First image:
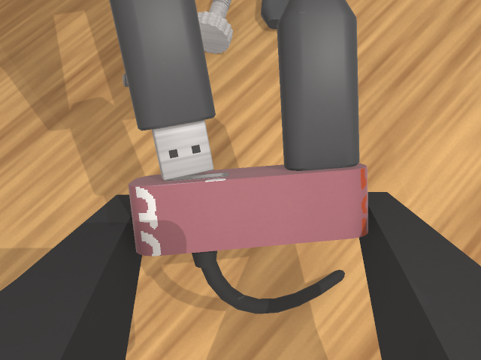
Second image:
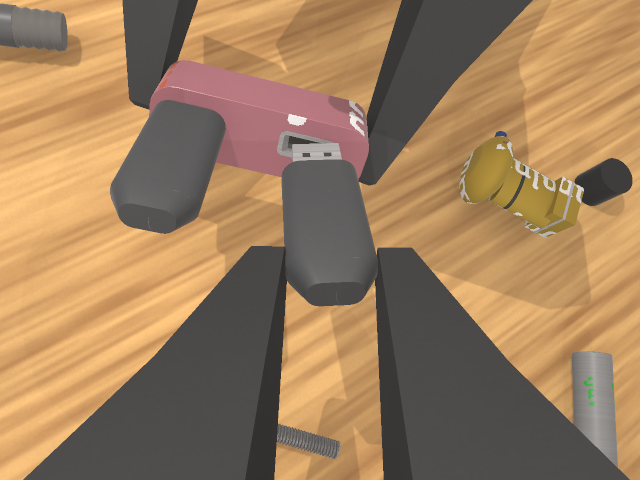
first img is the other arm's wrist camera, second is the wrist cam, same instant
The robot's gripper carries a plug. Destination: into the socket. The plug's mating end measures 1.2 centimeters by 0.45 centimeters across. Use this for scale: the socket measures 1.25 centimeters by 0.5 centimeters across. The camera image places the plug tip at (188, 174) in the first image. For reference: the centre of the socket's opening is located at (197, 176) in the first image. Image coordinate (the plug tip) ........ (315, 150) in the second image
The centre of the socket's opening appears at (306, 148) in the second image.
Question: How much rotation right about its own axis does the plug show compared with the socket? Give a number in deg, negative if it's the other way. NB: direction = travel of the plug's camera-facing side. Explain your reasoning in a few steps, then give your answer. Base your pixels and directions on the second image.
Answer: Across its tip, its midline runs from (291, 151) to (338, 150)
Matched to the socket, that would run from (292, 146) to (337, 154)
So it's rolled about 13° left
Final answer: -13
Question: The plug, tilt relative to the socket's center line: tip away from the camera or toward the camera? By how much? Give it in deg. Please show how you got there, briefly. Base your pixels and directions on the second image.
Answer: If it were straight, the plug would be seen about 31° from end-on
It's seen about 31° from end-on
Its rear end leans 31 - 31 = 0°
Final answer: 0 deg
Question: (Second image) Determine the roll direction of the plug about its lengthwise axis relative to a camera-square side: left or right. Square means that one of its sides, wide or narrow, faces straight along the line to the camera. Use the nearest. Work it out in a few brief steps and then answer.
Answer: Across its tip, its midline runs from (291, 151) to (338, 150)
Square to the camera, that would run from (292, 154) to (338, 147)
So it's rolled about 8° right
Final answer: Right
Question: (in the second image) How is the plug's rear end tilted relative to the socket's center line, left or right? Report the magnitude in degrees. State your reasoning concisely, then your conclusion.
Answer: Tip at (315, 150)
50 mm back along its center line: (334, 289)
If it were straight, that would be at (306, 291)
The difference has a component of 28.2 px right
At about 5.37 px/mm, that's 28.2 / 5.37 = 5.3 mm
Its rear end leans asin(5.3 / 50) = 6° that way, so its tip points left
Final answer: 6 deg right
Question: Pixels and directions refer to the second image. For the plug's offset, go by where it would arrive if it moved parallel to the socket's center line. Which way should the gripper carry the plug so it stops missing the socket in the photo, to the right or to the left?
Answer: It should carry it to the left.
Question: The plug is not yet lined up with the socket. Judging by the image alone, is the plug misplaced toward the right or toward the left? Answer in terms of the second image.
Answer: Toward the right
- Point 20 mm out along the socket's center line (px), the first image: (190, 91)
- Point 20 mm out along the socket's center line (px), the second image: (302, 193)
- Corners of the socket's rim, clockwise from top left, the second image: (284, 134), (332, 145), (327, 162), (280, 151)
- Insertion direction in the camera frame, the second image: [0.03, -0.66, 0.75]
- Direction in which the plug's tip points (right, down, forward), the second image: [-0.08, -0.65, 0.75]
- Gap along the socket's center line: 0.8 mm
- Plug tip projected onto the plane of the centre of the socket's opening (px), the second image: (315, 149)
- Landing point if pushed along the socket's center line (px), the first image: (188, 177)
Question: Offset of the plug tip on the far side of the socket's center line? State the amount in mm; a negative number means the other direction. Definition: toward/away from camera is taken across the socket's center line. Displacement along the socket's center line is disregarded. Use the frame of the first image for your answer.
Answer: -0.2
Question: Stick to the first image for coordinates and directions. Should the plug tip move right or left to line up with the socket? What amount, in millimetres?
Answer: 2.2 mm right
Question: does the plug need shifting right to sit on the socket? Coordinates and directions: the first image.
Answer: yes
